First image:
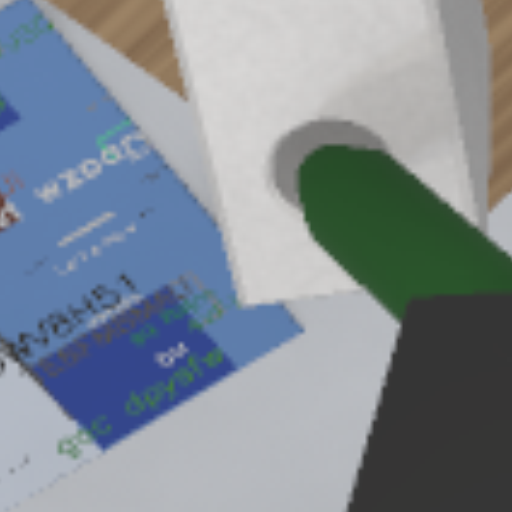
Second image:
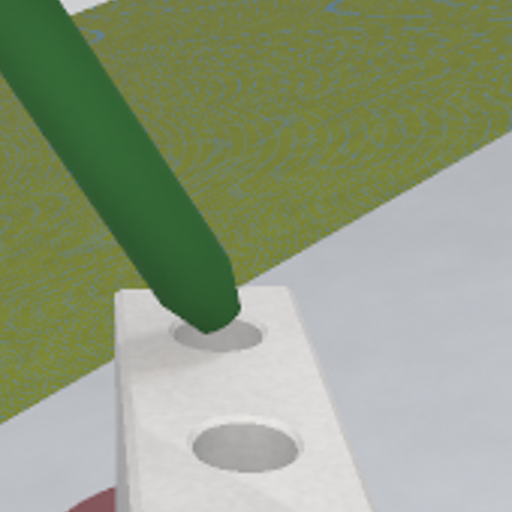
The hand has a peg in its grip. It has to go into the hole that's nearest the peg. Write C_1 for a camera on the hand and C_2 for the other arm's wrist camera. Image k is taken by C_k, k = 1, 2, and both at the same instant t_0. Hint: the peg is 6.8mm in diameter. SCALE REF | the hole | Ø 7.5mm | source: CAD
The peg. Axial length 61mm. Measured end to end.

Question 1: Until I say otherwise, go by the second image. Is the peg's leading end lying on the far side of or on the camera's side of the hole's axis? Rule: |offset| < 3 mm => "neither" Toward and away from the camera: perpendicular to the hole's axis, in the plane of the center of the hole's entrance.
neither

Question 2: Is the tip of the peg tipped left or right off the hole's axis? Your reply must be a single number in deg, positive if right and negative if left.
32

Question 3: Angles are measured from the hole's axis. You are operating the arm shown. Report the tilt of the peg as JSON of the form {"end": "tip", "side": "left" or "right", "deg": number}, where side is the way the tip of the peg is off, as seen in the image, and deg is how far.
{"end": "tip", "side": "right", "deg": 32}

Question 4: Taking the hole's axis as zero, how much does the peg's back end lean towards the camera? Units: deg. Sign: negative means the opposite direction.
6

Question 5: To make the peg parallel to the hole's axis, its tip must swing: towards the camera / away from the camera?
Towards
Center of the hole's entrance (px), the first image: [330, 173]
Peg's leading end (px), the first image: [325, 173]
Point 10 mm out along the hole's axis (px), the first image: [318, 274]
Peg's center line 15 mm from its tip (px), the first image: [447, 282]
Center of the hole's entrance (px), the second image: [218, 330]
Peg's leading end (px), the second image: [220, 317]
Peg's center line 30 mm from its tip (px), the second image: [16, 17]
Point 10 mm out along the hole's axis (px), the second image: [220, 218]
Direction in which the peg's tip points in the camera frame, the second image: [0.54, 0.77, 0.34]
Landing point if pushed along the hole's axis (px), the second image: [219, 337]
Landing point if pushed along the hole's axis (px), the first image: [327, 157]
